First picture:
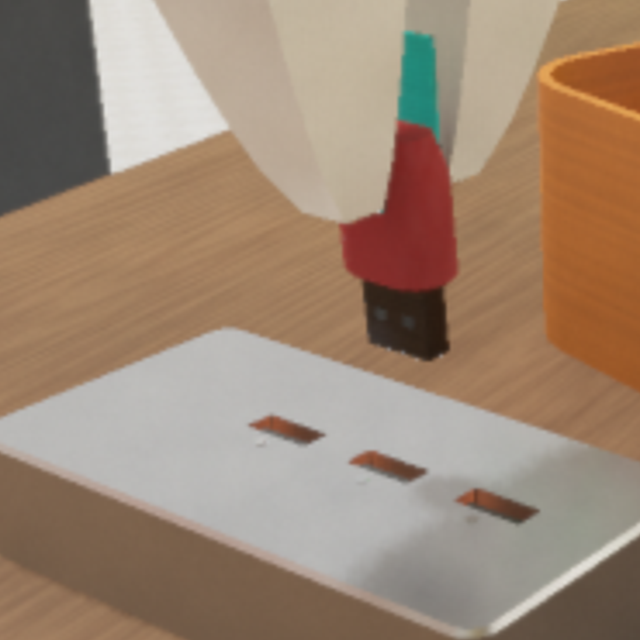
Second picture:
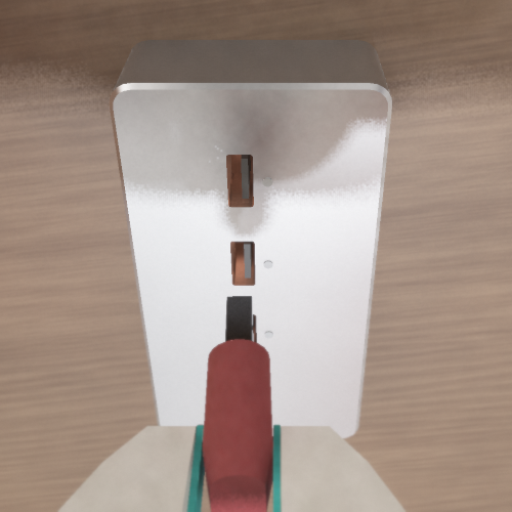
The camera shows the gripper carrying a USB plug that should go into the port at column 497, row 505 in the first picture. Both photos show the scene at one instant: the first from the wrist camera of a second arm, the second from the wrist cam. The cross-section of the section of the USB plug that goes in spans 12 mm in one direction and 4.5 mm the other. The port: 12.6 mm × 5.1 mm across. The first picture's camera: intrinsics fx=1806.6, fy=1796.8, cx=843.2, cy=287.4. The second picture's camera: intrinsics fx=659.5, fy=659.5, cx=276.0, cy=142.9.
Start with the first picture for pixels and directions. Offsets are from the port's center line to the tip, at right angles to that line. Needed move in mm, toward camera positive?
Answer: 10.0 mm
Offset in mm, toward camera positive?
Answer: -10.0 mm
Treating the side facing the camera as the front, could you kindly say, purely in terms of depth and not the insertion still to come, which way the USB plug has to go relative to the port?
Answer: Toward the front
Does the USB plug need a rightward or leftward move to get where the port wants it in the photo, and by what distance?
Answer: Rightward, 11.4 mm
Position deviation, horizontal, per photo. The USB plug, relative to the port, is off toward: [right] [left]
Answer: Left
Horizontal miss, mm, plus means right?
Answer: -11.4 mm
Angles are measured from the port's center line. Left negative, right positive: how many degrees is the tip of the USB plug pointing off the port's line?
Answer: 2°
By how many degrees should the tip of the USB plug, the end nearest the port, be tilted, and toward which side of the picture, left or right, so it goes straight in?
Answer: 2° to the left
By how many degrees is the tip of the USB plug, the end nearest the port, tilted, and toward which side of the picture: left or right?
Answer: 2° to the right
